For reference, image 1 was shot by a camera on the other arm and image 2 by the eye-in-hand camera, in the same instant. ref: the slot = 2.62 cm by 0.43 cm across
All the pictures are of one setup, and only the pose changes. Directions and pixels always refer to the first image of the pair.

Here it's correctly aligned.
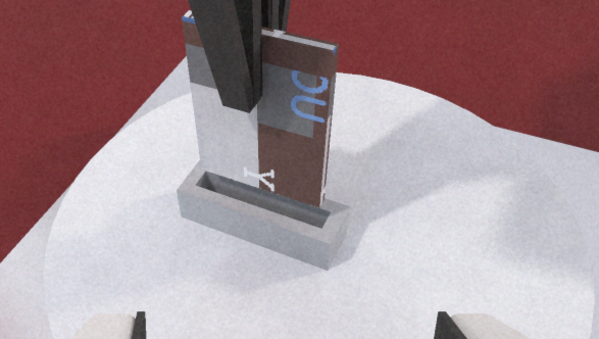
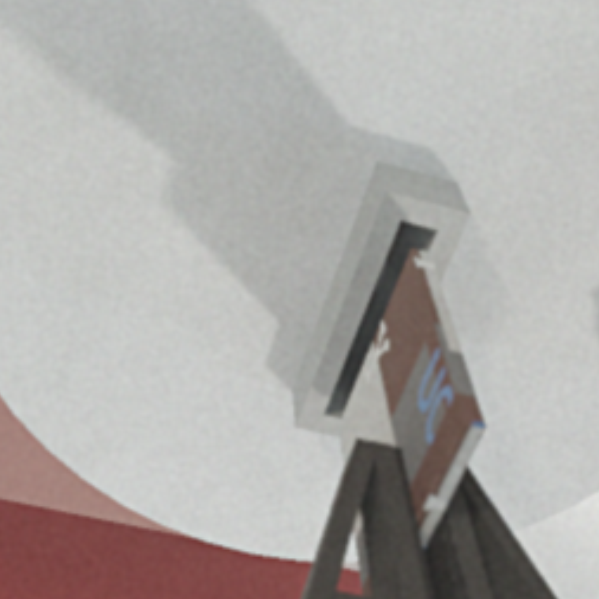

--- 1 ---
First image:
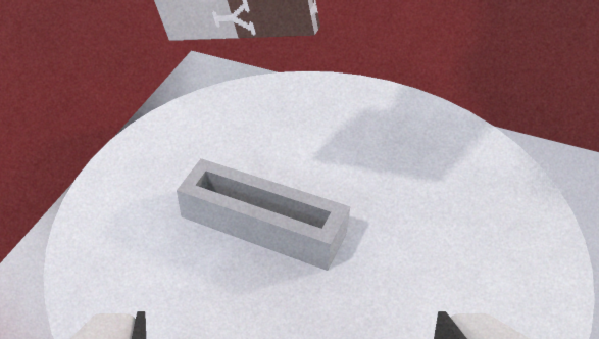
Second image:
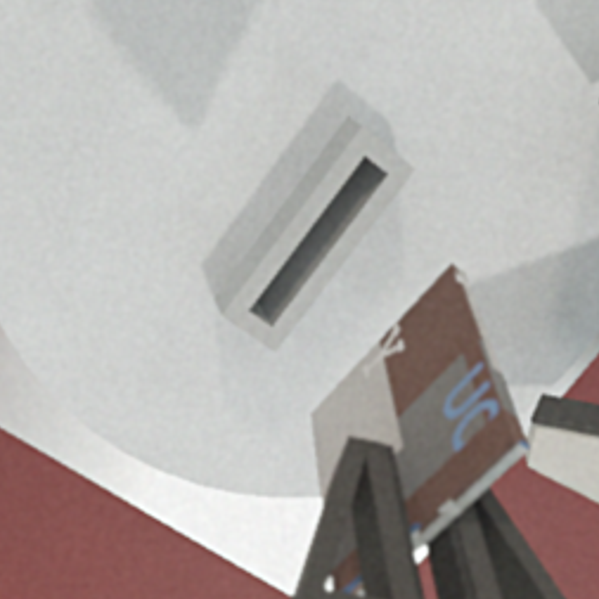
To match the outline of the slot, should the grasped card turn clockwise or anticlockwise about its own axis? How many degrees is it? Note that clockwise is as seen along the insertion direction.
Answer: Clockwise, 2 degrees
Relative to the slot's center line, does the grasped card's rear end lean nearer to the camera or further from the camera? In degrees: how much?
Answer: Further, 6 degrees
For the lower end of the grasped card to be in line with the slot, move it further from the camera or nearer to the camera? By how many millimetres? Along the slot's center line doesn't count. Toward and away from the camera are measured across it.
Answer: Further, 0.2 mm
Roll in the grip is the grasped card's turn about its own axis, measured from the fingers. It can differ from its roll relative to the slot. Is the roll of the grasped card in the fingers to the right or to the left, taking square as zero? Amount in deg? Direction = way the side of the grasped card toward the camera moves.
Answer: Left, 21 degrees
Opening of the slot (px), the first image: (260, 198)
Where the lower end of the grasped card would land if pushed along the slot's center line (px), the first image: (248, 199)
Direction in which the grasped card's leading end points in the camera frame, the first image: [0.31, 0.68, 0.67]

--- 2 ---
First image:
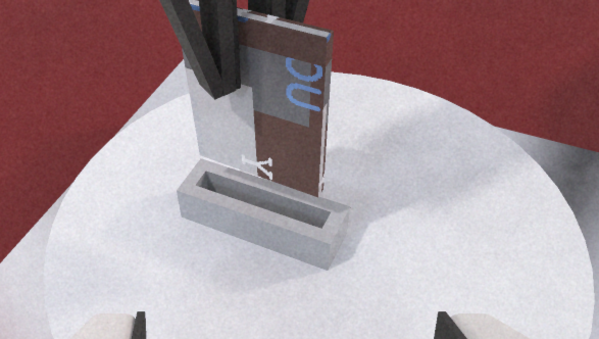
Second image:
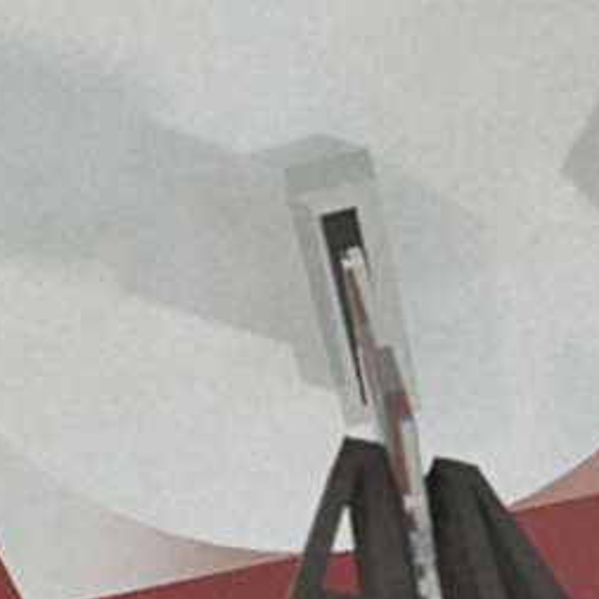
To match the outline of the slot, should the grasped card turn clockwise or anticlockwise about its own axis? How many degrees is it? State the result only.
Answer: Anticlockwise, 2 degrees
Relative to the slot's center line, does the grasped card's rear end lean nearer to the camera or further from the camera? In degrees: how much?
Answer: Nearer, 2 degrees
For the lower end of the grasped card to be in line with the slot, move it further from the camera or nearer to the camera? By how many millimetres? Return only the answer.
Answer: Nearer, 0.1 mm
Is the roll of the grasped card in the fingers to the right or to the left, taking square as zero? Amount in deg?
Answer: Right, 28 degrees
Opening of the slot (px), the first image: (260, 198)
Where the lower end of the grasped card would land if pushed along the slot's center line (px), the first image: (260, 197)
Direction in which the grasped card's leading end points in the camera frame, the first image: [0.12, 0.59, 0.80]
